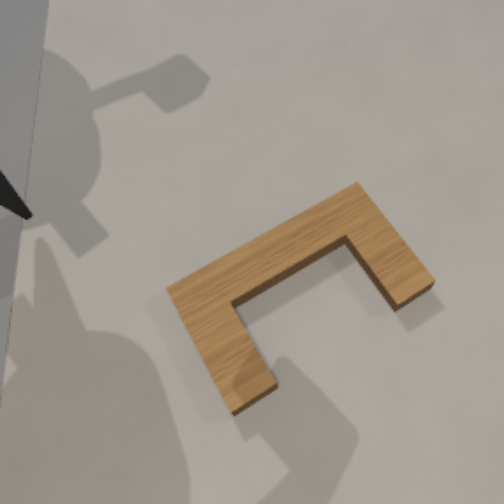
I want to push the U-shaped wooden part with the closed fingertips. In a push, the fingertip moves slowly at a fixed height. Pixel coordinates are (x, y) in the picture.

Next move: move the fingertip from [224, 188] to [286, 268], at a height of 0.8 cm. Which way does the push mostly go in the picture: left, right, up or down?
down

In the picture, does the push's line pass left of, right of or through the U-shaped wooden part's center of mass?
Through it

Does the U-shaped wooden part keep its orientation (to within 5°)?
Yes
